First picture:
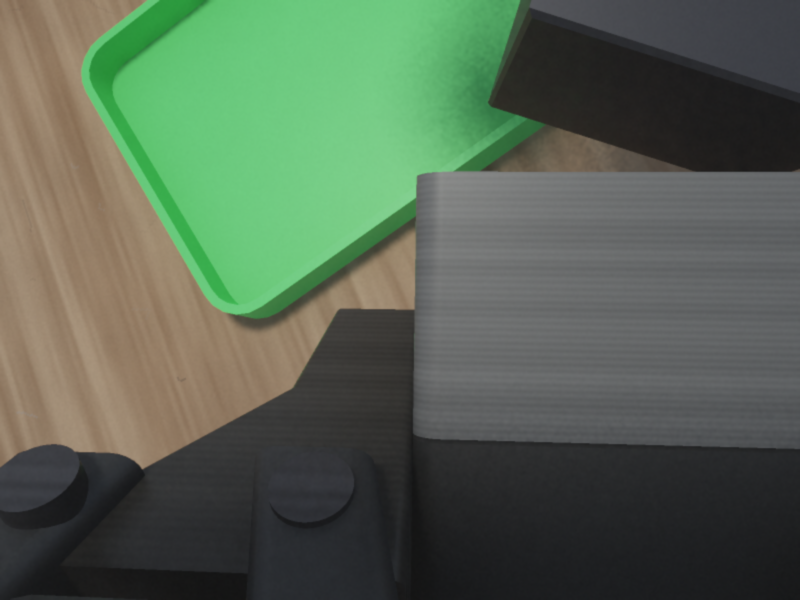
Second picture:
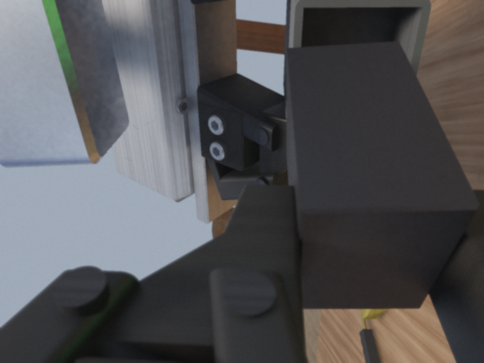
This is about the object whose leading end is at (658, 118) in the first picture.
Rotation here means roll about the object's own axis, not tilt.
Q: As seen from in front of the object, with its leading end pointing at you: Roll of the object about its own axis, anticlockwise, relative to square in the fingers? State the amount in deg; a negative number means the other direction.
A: -3

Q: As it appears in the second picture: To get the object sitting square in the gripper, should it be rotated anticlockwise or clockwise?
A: clockwise

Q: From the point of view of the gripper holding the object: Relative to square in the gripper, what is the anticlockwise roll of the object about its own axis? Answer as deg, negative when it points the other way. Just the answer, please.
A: 3
